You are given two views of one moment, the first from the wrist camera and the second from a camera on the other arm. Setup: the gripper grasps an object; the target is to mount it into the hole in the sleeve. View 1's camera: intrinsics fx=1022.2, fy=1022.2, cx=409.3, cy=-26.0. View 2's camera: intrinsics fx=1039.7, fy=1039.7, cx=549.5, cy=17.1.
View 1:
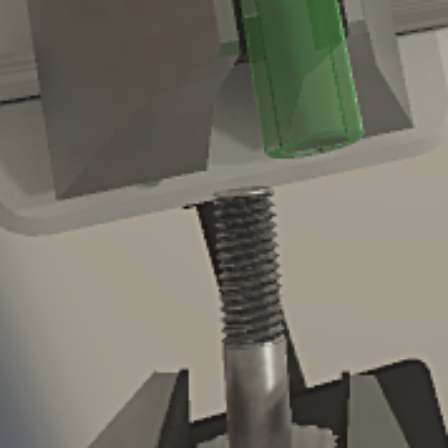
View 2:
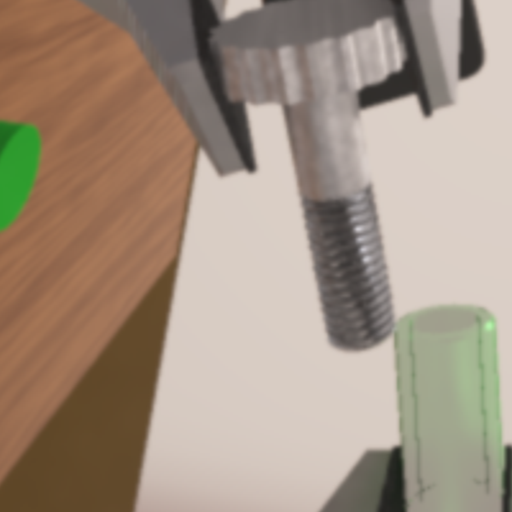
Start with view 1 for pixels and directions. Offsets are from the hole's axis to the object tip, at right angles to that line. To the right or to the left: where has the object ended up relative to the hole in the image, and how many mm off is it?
To the left, 9.6 mm
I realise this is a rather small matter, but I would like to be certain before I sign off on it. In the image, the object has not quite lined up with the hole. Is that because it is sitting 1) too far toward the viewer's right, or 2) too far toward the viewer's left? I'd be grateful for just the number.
2
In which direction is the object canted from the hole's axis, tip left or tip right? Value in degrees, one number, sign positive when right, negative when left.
5
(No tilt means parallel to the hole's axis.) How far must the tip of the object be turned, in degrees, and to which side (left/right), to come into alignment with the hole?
5 degrees, left
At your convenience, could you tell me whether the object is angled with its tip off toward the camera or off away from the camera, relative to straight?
Toward
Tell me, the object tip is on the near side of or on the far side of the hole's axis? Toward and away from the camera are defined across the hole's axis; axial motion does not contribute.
Far side
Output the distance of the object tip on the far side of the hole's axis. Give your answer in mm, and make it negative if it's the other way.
7.3
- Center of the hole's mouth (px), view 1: (315, 146)
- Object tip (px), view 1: (243, 189)
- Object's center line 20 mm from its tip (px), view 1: (254, 351)
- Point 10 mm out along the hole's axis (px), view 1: (329, 228)
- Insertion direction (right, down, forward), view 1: [-0.21, -0.92, 0.32]
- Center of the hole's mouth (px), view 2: (444, 320)
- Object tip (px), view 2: (362, 332)
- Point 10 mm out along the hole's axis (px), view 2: (439, 239)
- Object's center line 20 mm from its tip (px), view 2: (332, 171)
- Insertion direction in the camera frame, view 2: [0.05, 1.00, 0.07]
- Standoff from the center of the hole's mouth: 2.3 mm
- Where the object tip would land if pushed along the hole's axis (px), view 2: (363, 352)
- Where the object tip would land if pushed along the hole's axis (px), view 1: (240, 171)
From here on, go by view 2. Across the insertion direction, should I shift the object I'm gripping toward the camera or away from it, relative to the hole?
I should shift it away from the camera.
